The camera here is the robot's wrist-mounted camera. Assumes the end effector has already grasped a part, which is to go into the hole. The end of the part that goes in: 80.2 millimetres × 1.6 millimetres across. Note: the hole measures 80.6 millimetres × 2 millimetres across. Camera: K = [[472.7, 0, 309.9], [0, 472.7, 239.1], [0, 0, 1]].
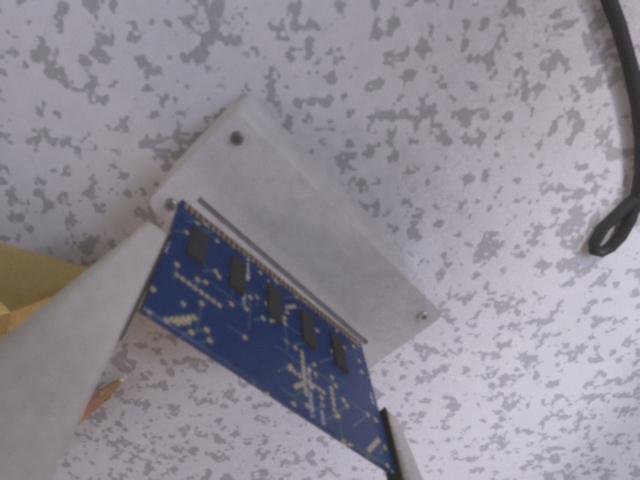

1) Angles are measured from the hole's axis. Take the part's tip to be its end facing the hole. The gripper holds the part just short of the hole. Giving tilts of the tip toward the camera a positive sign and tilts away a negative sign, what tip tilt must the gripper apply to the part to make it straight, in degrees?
-2°

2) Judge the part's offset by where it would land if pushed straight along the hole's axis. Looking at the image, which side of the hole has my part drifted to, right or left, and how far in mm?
Left, 3.4 mm

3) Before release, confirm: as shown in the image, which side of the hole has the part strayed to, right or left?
Left

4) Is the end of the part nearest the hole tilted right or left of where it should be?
left

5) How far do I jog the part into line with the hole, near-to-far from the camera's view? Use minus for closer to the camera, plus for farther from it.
+3.2 mm

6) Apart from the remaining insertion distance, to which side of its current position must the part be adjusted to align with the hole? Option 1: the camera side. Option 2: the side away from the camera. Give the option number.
2
